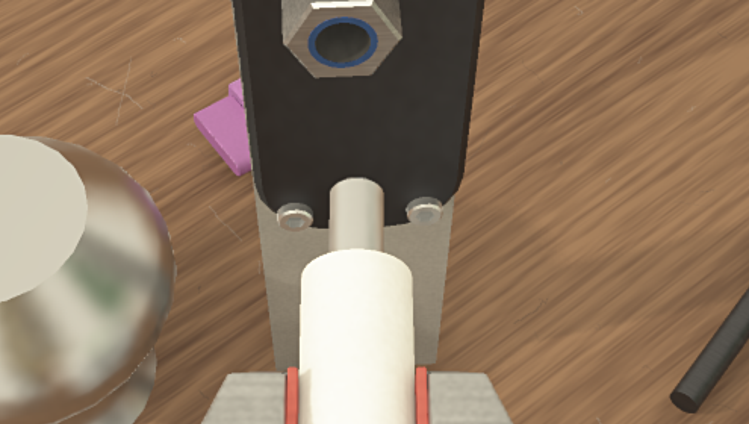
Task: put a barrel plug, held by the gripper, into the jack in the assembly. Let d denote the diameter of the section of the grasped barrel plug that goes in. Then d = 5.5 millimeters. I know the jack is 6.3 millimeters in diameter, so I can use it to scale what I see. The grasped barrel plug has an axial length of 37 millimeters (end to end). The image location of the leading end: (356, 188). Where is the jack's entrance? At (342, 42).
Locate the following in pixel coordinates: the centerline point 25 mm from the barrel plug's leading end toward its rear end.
(356, 407)

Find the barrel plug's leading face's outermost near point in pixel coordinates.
(355, 176)

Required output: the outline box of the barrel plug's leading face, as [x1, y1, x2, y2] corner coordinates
[338, 176, 375, 198]

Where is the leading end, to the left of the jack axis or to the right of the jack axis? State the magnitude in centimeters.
right, 0.05 cm

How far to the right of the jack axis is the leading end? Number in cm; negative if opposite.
0.05

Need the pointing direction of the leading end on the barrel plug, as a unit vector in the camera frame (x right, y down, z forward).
[0.01, -0.89, 0.46]

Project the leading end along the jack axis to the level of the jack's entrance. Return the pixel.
(346, 38)

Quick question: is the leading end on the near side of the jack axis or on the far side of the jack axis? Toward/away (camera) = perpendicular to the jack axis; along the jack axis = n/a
near side

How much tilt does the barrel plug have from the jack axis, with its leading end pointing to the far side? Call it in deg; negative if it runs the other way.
-2

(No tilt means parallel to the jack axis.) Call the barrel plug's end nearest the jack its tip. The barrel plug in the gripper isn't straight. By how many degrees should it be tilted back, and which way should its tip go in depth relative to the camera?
2°, tip away from the camera

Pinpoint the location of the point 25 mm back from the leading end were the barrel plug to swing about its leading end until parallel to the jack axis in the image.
(370, 404)

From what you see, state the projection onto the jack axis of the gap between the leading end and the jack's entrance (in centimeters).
2.08 cm

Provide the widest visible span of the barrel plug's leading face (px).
37 px

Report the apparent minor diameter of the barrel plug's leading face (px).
22 px
